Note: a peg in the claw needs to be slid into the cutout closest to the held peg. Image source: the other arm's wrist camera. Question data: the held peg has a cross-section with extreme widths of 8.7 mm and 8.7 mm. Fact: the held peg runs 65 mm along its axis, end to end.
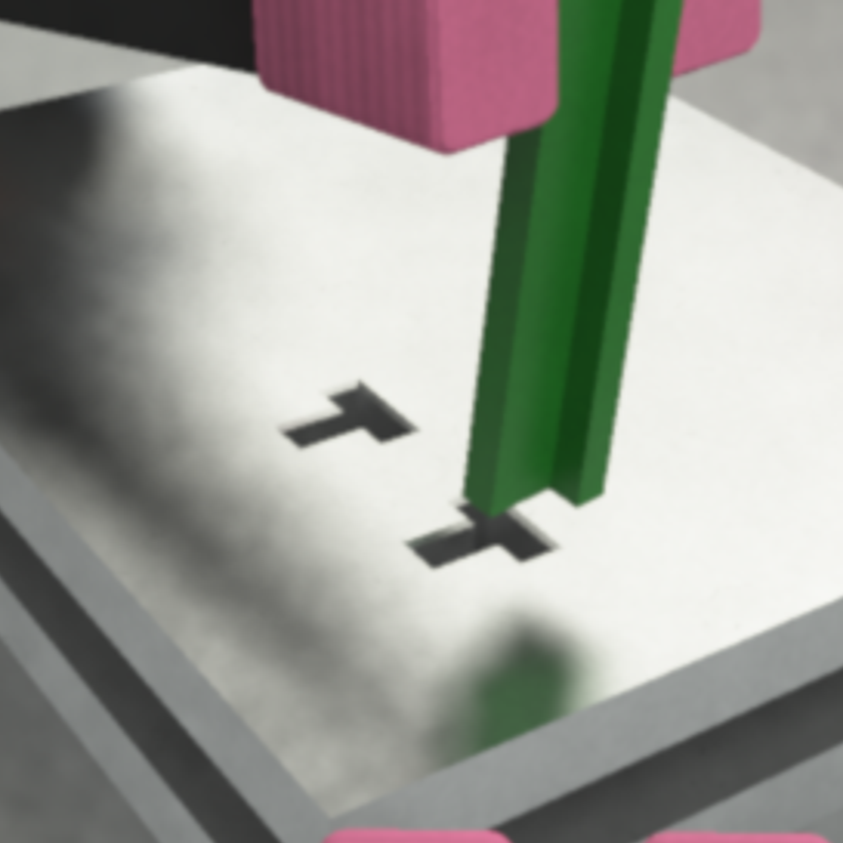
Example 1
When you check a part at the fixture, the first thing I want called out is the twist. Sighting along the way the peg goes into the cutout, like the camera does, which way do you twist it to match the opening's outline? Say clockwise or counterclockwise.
clockwise
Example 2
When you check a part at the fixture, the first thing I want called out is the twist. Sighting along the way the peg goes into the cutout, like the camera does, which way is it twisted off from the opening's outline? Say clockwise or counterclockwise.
counterclockwise
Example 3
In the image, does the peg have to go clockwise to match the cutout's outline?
Yes.
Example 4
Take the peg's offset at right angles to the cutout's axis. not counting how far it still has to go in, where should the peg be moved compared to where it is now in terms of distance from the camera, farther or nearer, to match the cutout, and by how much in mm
farther, 4 mm
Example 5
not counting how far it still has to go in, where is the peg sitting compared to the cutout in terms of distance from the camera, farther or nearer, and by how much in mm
nearer, 4 mm
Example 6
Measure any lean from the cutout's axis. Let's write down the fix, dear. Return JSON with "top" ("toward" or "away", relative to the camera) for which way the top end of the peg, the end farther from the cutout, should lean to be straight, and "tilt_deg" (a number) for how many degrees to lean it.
{"top": "away", "tilt_deg": 2}
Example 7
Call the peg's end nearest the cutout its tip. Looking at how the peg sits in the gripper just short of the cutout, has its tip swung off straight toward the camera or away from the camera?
Its tip has swung 2° away from the camera.
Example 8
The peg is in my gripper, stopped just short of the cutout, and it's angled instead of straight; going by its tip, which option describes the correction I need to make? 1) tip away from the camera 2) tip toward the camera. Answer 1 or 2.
2
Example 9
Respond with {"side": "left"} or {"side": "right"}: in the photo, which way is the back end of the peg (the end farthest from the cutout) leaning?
{"side": "right"}
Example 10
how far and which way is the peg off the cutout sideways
3 mm right
